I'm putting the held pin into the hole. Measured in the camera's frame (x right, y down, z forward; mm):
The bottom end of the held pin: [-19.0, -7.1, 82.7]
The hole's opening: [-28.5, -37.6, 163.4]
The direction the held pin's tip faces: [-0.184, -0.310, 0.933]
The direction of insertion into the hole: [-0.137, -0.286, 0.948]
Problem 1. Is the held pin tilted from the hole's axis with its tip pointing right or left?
left
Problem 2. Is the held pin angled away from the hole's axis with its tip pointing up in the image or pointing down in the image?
up
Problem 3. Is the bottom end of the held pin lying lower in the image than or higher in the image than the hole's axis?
lower
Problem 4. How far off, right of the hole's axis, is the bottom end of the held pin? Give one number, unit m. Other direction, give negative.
-0.0024
